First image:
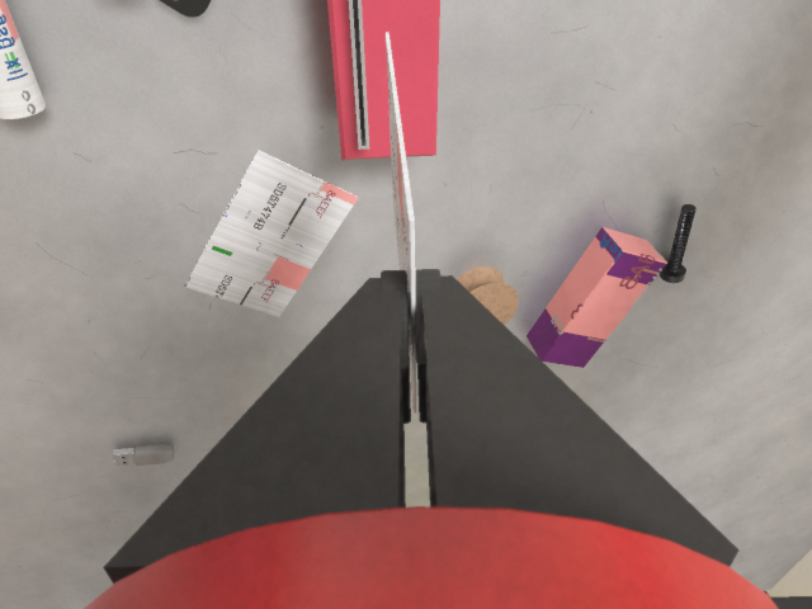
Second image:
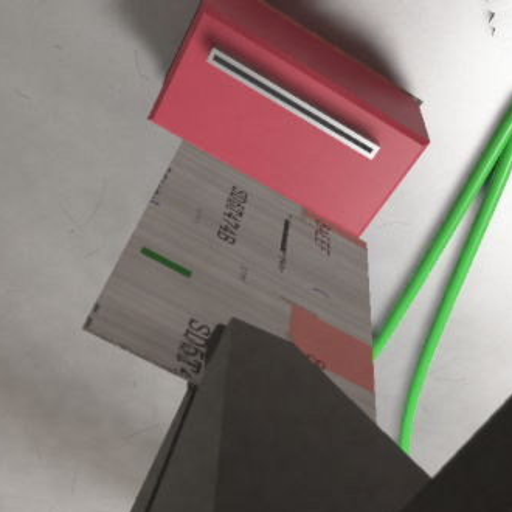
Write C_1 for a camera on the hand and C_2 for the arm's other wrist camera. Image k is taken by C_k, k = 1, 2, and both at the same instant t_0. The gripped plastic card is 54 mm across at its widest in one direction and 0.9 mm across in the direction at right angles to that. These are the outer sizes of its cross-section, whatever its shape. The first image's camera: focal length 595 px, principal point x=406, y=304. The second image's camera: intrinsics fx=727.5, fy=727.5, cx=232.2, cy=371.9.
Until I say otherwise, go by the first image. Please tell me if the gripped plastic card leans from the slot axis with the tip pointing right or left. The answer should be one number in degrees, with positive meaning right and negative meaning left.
1.2

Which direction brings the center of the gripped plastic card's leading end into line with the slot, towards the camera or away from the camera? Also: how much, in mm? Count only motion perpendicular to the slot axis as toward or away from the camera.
0.4 mm away

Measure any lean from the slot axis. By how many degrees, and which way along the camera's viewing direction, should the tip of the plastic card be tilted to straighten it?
2.3° away from the camera

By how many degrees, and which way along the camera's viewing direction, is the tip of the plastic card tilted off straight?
2.3° toward the camera
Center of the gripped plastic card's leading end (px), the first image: x=391, y=125
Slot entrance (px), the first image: x=359, y=75
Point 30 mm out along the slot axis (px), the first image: x=362, y=109
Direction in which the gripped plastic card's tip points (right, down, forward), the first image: [-0.07, -0.69, 0.72]
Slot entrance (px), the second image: x=295, y=105
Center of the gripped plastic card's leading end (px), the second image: x=276, y=193
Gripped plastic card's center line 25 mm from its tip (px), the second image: x=268, y=236
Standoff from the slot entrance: 44.5 mm
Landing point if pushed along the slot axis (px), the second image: x=283, y=131
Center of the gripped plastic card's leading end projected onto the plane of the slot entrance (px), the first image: x=382, y=71

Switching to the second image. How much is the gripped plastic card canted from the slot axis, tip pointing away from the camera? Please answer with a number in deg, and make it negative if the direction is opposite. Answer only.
1.9
